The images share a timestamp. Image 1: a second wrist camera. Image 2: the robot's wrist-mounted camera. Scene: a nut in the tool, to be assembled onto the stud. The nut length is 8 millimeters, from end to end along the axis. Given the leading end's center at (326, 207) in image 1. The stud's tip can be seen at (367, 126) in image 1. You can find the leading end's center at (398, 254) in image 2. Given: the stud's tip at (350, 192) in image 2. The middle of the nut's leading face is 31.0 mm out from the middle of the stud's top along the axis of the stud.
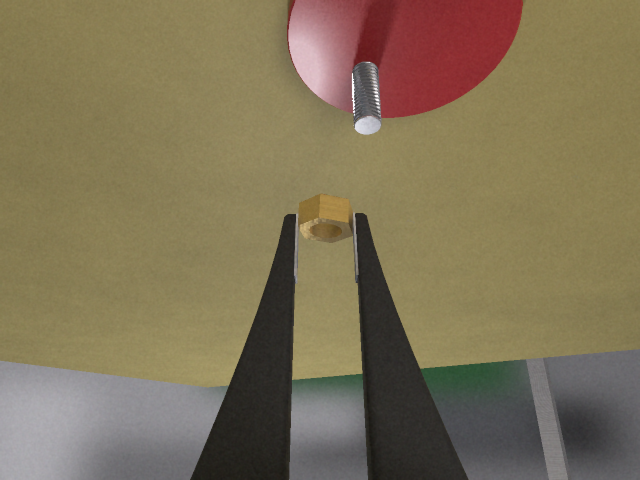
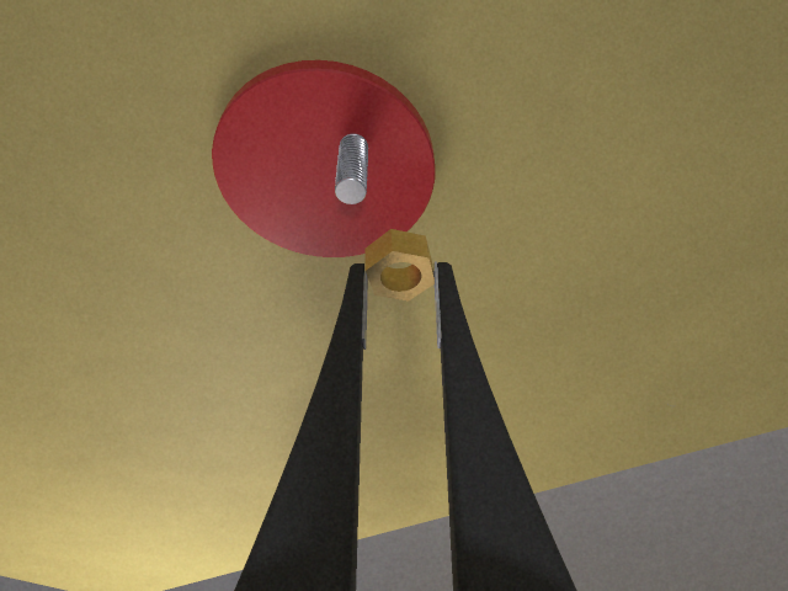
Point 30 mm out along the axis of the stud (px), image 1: (371, 200)
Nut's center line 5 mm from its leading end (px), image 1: (326, 221)
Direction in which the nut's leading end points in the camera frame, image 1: [0.05, -0.91, 0.42]
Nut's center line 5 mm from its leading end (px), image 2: (400, 267)
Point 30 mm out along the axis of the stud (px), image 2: (345, 259)
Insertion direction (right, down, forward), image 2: [-0.01, -0.74, 0.68]
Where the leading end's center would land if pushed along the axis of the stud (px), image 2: (397, 184)
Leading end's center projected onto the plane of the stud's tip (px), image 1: (326, 131)
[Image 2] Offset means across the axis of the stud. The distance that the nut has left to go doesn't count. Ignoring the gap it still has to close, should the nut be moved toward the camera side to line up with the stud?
No
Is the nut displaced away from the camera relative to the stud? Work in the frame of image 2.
No
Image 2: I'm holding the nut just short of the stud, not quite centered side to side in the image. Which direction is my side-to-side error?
Rightward.
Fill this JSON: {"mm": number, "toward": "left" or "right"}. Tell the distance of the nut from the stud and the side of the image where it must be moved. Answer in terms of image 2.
{"mm": 14.1, "toward": "left"}
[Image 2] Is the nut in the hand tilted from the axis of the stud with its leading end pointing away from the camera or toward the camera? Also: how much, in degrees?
Away, 0.3°
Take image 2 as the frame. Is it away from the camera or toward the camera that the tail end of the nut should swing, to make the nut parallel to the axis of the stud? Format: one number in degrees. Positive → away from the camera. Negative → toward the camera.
0.3
